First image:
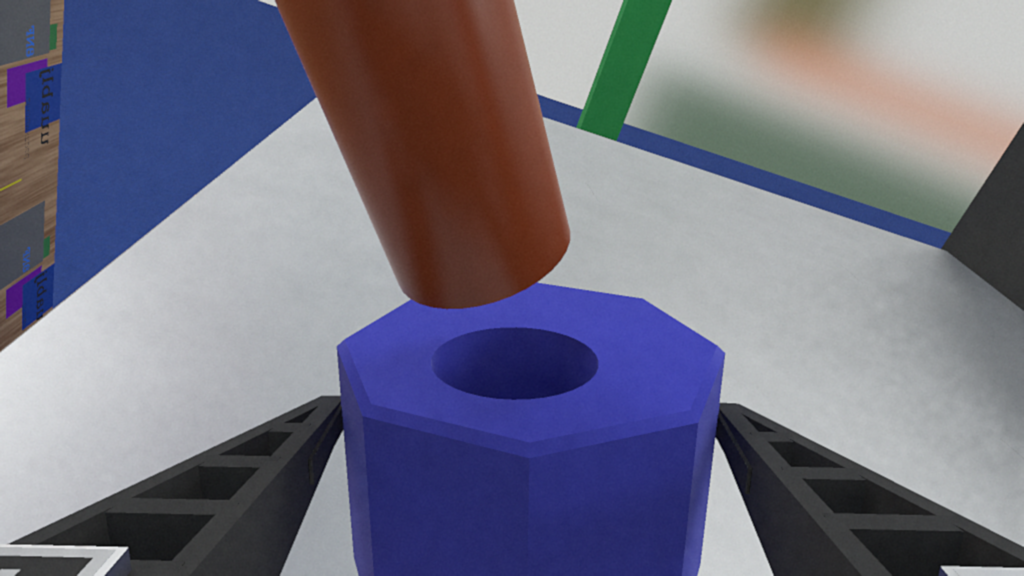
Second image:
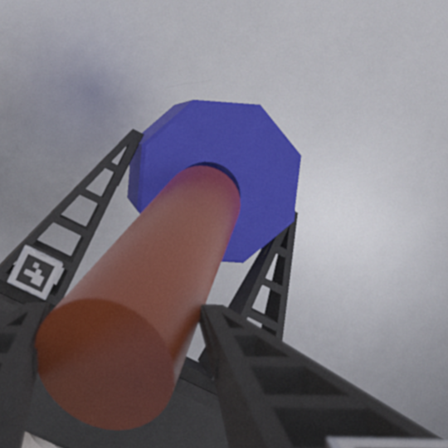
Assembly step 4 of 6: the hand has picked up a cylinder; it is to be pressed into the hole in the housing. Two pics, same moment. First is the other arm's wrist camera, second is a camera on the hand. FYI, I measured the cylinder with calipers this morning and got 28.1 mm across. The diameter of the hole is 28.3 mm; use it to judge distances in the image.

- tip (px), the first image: [482, 250]
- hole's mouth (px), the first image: [514, 359]
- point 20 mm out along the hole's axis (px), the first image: [515, 245]
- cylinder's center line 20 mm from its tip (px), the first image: [443, 135]
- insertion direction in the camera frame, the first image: [-0.01, 0.94, 0.34]
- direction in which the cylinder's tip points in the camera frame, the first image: [0.25, 0.77, 0.58]
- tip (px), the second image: [201, 203]
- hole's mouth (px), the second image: [205, 196]
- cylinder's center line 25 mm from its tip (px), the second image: [189, 223]
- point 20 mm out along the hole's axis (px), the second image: [217, 202]
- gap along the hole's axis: 20.0 mm
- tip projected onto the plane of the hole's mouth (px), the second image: [191, 197]
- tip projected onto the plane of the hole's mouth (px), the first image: [483, 366]
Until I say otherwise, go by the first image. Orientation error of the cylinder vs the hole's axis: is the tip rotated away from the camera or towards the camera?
away
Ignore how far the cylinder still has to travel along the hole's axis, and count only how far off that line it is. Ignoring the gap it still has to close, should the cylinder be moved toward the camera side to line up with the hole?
No
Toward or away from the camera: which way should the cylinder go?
Away from the camera
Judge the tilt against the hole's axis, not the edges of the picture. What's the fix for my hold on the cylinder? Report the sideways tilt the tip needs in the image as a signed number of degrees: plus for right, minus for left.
-15°
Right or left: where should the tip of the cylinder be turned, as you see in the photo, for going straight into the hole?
left
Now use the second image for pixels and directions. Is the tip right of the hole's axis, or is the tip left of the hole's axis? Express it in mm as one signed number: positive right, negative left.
-5.9
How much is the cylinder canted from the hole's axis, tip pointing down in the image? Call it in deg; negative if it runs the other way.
-9
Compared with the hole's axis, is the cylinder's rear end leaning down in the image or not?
yes
